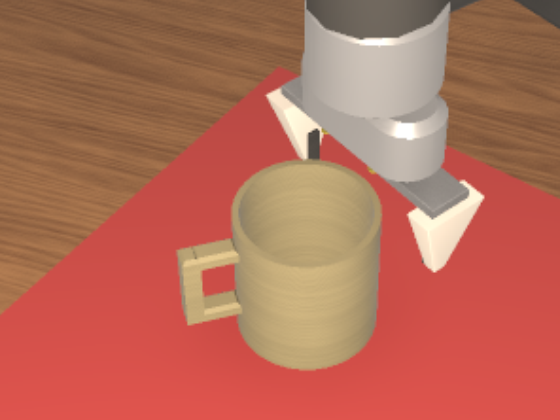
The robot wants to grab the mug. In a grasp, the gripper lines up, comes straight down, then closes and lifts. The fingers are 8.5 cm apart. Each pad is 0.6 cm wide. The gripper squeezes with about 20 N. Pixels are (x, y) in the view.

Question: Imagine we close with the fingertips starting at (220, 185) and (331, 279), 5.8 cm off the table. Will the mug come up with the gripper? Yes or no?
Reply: No
